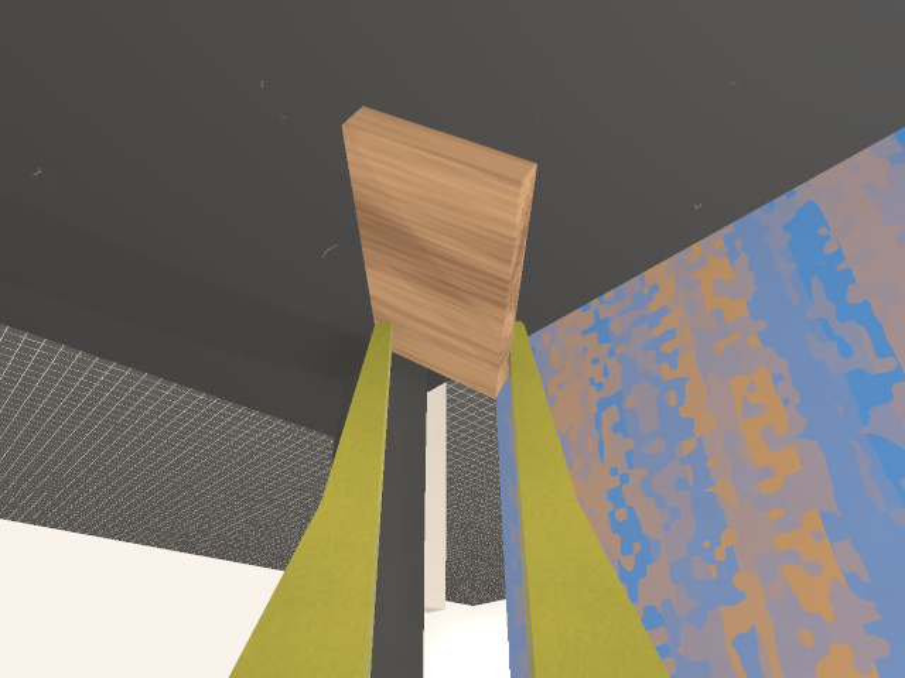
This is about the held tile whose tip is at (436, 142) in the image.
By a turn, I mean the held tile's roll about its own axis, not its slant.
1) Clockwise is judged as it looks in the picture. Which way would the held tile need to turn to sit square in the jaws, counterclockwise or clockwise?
Counterclockwise
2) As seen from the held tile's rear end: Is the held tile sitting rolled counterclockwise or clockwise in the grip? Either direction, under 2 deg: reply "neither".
Counterclockwise
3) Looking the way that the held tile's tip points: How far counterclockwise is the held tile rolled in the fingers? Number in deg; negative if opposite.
29
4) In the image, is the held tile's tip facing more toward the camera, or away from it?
Toward
